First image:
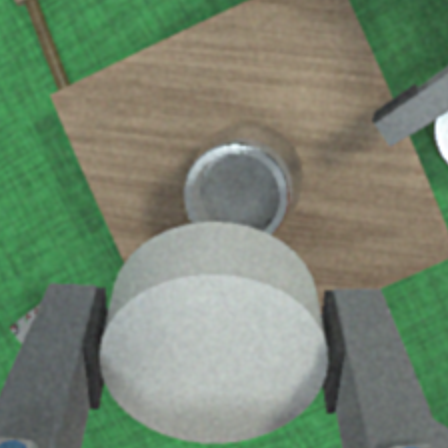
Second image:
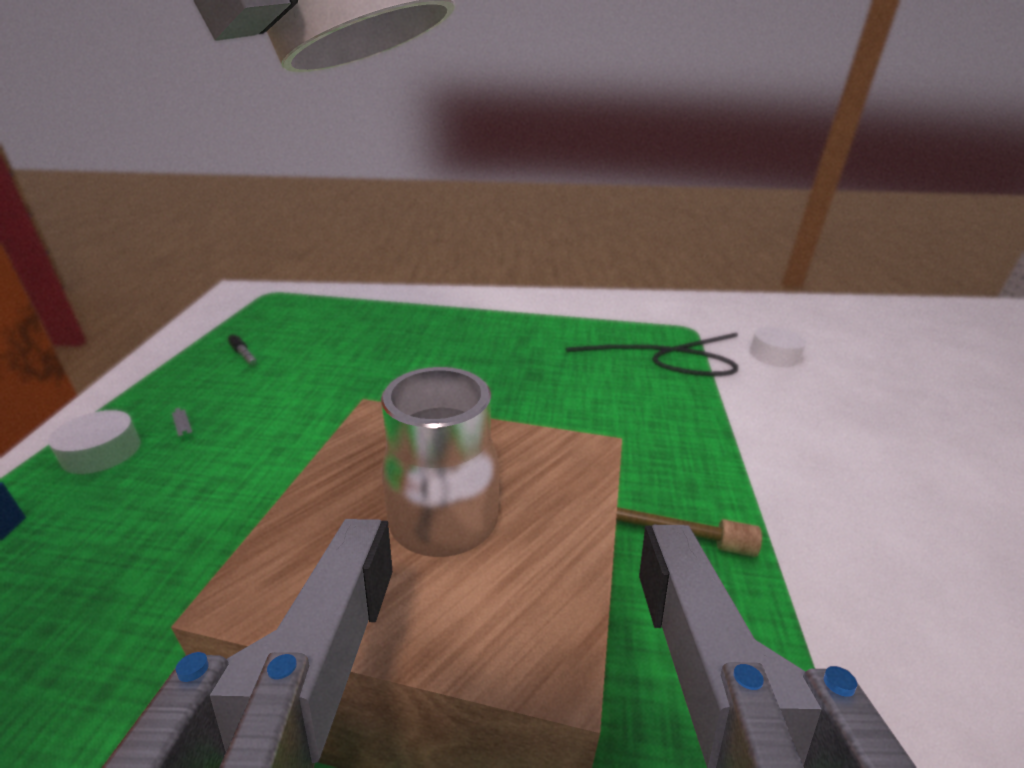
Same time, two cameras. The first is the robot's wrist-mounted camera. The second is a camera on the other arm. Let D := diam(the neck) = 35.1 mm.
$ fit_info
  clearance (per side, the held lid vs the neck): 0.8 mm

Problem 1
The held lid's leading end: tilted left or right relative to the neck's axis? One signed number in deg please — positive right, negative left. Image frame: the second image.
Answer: 18
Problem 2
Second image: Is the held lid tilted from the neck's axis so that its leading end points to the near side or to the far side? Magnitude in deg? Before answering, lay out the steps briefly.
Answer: If it were straight, the held lid would be seen about 91° from end-on
It's seen about 100° from end-on
Its tail end leans 100 - 91 = 9° to the far side, so its leading end points to the near side
Answer: near side, 9 deg
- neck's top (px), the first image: [235, 196]
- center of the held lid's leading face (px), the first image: [214, 309]
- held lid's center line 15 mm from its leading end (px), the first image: [213, 358]
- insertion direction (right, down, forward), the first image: [0.15, -0.05, 0.99]
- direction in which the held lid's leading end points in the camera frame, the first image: [0.02, -0.37, 0.93]
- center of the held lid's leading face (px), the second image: [370, 39]
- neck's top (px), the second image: [436, 393]
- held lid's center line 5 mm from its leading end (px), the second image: [360, 13]
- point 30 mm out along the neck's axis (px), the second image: [431, 306]
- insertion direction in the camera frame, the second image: [-0.03, 0.84, 0.54]
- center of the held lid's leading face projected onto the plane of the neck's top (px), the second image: [405, 394]
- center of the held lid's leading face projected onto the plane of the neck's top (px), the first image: [255, 219]
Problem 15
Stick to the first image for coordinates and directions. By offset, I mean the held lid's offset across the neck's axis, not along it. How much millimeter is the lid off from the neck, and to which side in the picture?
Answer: 6.7 mm to the right
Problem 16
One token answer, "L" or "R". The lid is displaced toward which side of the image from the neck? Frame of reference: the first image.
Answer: R
